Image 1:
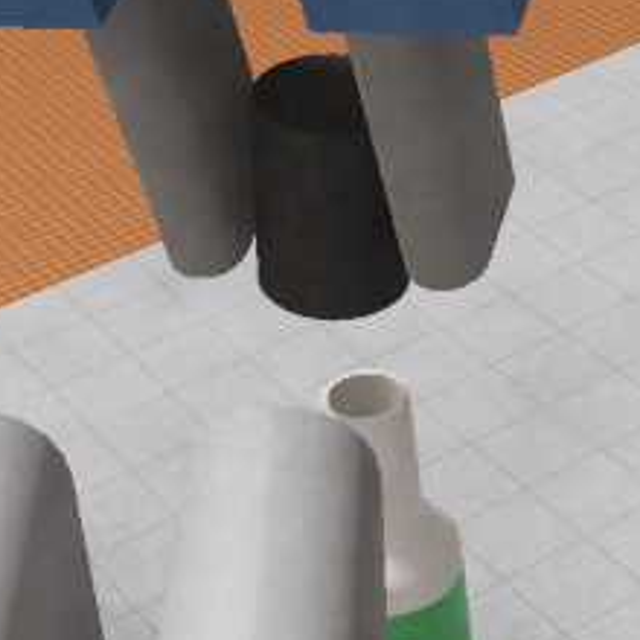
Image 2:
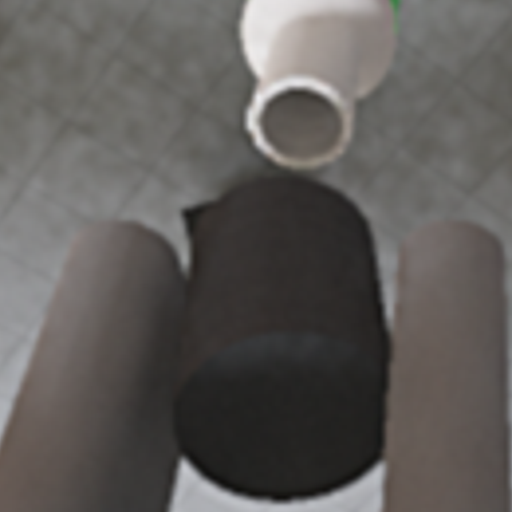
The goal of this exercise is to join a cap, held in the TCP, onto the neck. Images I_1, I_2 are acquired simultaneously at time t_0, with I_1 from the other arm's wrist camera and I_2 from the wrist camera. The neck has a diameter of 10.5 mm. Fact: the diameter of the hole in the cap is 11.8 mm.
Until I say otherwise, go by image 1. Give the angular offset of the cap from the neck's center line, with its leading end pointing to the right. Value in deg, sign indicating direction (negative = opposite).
-6.7
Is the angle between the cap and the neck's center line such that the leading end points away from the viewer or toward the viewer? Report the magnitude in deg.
away, 2.5°
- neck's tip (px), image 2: (300, 124)
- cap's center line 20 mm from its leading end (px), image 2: (288, 397)
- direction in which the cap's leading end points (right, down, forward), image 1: [-0.04, 0.78, 0.63]
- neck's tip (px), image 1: (364, 395)
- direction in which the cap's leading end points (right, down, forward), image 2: [-0.16, -0.53, 0.83]
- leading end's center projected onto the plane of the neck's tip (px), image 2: (303, 155)
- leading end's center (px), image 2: (284, 253)
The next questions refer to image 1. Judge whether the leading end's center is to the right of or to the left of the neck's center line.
left
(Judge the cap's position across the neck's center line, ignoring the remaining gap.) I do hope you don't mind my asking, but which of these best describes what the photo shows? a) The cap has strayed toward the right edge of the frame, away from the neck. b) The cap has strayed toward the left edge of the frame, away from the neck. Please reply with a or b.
b
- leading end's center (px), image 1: (334, 277)
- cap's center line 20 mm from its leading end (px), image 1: (333, 116)
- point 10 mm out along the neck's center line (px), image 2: (290, 172)
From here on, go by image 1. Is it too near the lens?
Yes
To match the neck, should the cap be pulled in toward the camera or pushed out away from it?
Pushed out
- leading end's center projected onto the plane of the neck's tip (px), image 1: (354, 413)
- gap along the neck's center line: 19 mm
